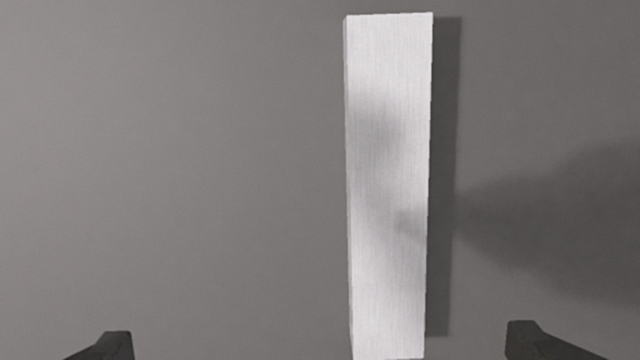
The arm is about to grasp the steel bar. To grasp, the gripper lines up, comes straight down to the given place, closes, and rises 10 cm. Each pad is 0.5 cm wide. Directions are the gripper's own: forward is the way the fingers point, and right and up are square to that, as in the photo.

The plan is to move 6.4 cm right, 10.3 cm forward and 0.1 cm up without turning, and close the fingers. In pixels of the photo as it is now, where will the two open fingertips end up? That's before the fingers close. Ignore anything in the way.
(383, 188) and (552, 184)

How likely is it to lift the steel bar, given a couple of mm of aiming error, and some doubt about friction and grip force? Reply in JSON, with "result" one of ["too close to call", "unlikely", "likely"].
{"result": "unlikely"}

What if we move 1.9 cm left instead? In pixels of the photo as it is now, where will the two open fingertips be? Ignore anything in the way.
(33, 350) and (404, 340)

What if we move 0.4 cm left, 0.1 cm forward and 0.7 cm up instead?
(110, 312) and (485, 302)
